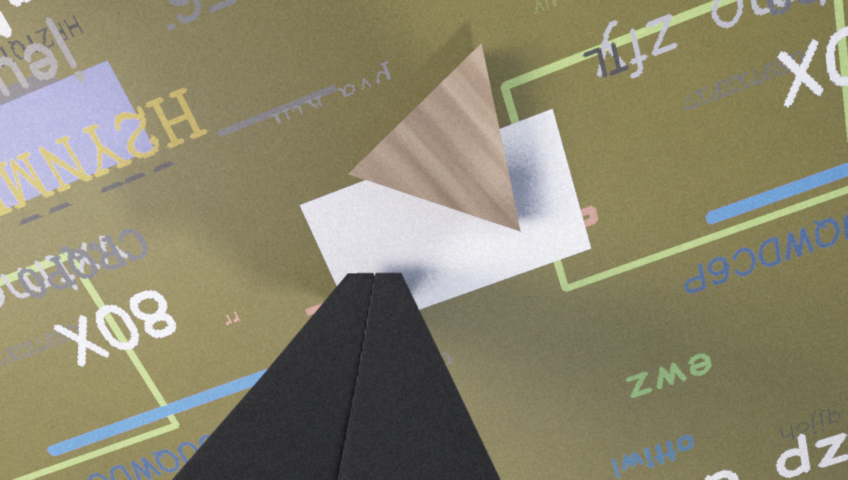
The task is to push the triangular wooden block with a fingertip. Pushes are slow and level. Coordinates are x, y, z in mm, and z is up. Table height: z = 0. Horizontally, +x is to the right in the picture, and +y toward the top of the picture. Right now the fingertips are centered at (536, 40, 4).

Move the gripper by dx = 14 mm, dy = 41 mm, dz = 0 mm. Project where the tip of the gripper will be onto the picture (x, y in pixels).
(425, 142)

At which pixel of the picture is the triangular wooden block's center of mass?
(448, 152)

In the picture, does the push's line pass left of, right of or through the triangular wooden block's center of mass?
Left of it

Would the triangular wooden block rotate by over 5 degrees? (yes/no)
yes

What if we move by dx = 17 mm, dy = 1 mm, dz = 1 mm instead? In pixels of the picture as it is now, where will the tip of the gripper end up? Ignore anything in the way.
(438, 291)

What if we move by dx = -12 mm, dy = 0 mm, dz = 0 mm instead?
(332, 294)
